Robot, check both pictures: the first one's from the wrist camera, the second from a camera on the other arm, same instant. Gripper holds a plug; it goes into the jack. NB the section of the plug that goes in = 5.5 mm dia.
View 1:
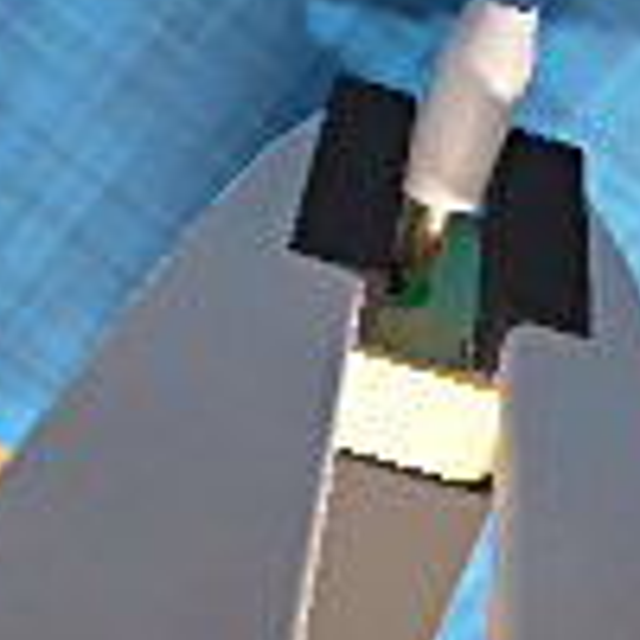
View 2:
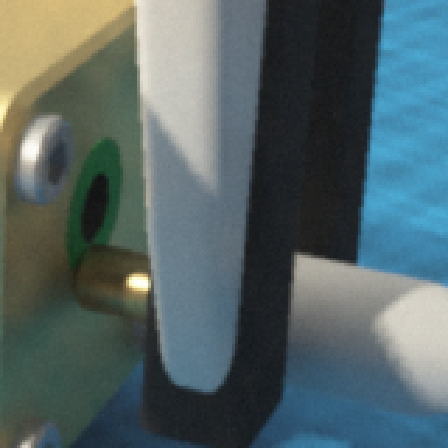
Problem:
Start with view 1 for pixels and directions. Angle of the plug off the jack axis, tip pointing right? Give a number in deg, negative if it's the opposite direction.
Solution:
0
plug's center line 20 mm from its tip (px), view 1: (462, 120)
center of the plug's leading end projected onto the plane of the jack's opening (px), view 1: (409, 264)
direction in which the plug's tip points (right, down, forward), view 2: [-0.94, -0.17, 0.30]
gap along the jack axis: 0.2 mm
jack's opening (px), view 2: (95, 207)
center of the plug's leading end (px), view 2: (80, 273)
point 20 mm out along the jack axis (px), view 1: (435, 132)
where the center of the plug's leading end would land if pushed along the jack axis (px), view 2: (79, 273)
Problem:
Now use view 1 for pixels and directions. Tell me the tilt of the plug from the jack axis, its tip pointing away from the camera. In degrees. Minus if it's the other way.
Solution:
0
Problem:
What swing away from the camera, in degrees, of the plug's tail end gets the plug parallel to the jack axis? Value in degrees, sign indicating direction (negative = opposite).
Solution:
0
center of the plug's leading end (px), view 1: (409, 263)
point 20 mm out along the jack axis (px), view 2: (327, 257)
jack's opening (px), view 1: (383, 278)
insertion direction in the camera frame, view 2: [-0.94, -0.18, 0.29]
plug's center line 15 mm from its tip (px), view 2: (254, 312)
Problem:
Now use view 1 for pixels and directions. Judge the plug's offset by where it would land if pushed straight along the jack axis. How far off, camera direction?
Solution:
5.1 mm too far from the camera.
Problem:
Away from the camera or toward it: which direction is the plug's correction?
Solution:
Toward the camera.
